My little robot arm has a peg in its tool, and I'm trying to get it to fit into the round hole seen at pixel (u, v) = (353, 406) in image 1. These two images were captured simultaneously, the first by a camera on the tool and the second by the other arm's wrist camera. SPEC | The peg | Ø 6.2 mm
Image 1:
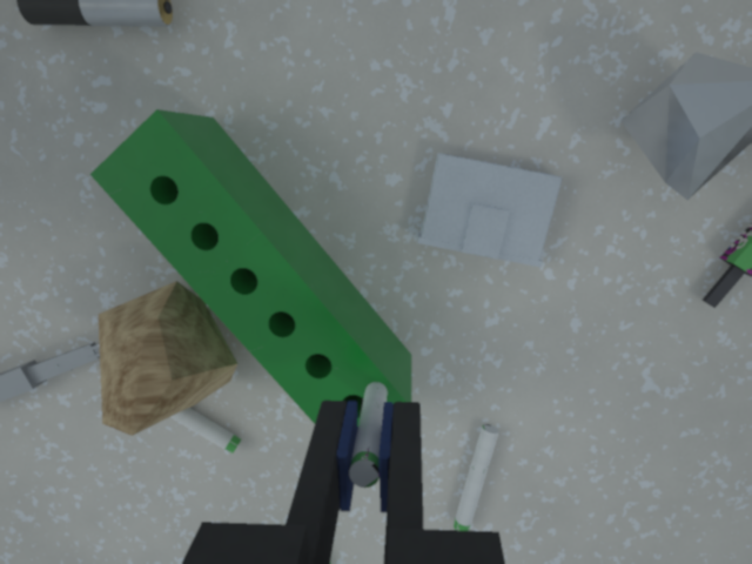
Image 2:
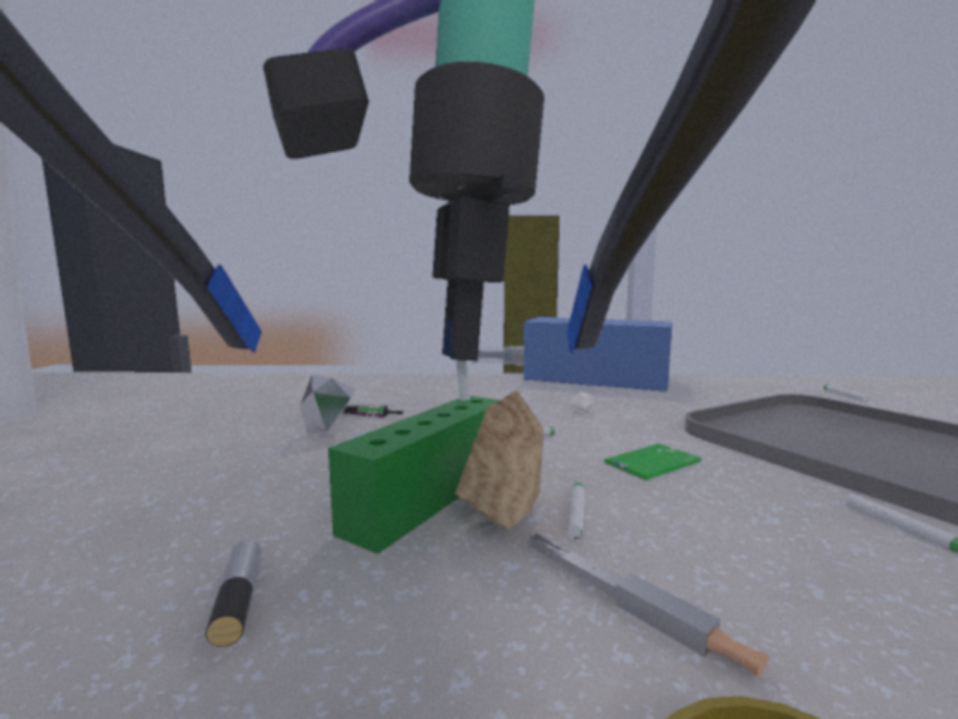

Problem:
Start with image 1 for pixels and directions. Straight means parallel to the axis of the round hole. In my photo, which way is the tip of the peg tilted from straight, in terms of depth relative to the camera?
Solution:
Away from the camera

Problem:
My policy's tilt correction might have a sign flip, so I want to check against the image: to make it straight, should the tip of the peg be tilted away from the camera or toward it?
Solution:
The tip should be tilted toward the camera.

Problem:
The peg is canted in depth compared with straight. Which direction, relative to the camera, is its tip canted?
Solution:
Away from the camera

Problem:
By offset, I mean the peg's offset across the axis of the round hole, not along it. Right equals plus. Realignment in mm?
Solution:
-6 mm

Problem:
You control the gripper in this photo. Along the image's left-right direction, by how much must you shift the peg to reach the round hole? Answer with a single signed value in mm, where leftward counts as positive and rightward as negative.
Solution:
+6 mm

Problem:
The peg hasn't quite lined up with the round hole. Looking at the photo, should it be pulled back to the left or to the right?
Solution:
It should be pulled back to the left.

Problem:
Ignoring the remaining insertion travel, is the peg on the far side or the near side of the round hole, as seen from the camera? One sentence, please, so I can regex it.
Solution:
It is on the near side.

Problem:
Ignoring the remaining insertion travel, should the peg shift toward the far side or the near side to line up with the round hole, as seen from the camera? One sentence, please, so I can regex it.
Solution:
It should shift toward the far side.
